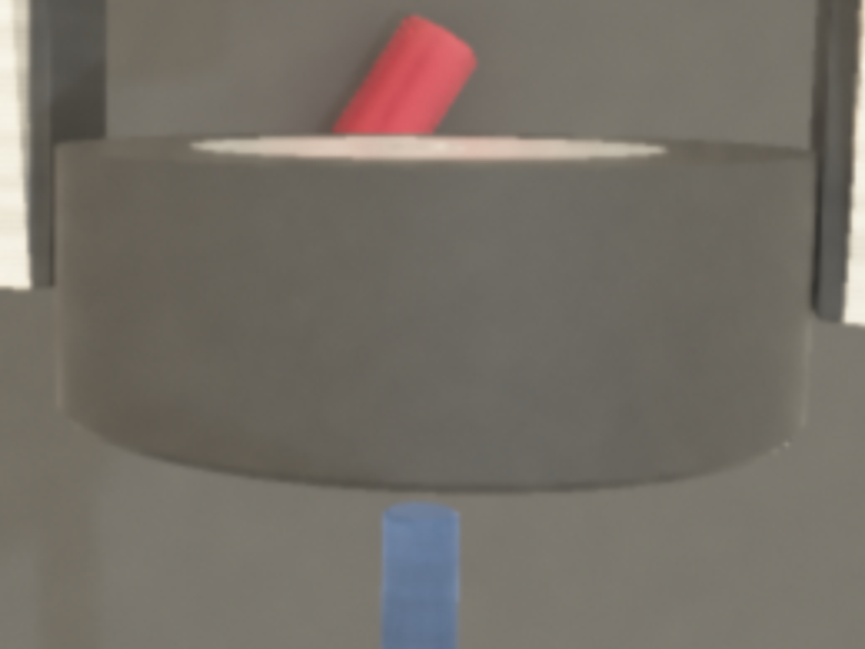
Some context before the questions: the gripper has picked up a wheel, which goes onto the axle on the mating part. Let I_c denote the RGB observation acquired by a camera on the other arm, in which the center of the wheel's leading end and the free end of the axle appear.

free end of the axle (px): (421, 510)
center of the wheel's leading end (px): (418, 403)
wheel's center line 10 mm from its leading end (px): (421, 274)
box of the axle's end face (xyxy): [387, 502, 454, 519]
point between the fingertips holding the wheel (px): (421, 292)
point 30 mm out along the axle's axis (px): (426, 133)
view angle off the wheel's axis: 78.5°
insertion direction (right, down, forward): [0.00, 0.99, 0.11]
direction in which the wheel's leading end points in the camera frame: [0.00, 0.99, 0.12]
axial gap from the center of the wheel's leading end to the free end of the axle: 9 mm
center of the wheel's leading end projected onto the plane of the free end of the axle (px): (416, 522)

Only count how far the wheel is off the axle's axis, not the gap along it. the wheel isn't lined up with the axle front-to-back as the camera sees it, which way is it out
forward, toward the camera

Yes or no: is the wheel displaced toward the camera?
Yes

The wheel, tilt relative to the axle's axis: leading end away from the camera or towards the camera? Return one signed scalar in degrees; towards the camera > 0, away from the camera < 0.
-0.8

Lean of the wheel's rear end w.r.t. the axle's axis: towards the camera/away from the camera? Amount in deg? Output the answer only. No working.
0.8° towards
